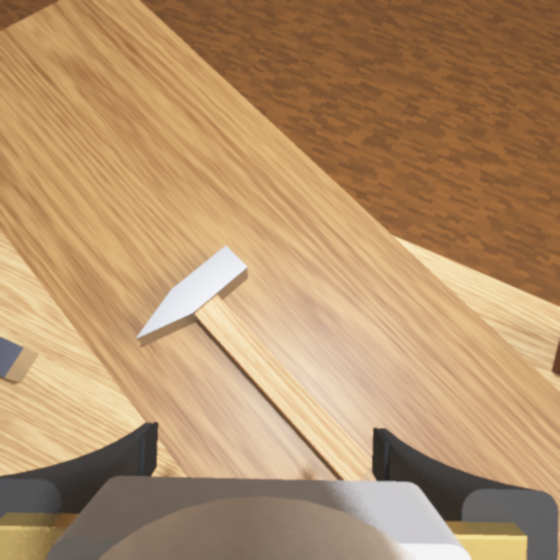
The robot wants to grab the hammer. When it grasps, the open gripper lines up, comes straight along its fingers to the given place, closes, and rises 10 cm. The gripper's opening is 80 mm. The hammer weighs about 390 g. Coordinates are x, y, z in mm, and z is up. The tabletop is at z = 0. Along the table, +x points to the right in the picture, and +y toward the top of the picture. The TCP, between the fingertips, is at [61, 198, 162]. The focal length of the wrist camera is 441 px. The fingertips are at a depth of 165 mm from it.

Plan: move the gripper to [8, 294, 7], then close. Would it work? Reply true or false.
false
